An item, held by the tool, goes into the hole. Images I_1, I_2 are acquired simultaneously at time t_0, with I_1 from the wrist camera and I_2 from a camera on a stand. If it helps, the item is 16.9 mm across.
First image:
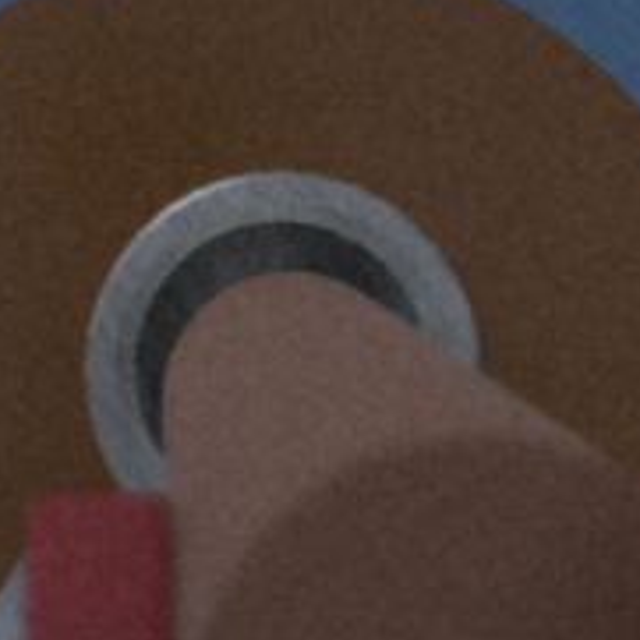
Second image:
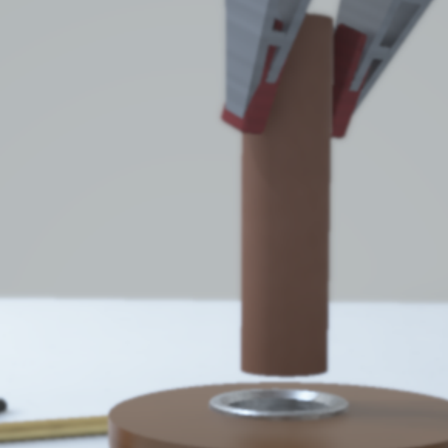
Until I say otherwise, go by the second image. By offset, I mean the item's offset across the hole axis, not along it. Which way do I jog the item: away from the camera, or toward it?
away
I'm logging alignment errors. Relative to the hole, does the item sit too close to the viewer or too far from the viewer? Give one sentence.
It sits too close to the viewer.
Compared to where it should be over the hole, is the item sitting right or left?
right
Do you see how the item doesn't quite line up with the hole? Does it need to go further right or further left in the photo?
It needs to go further left.
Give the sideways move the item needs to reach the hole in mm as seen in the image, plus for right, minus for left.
-1 mm
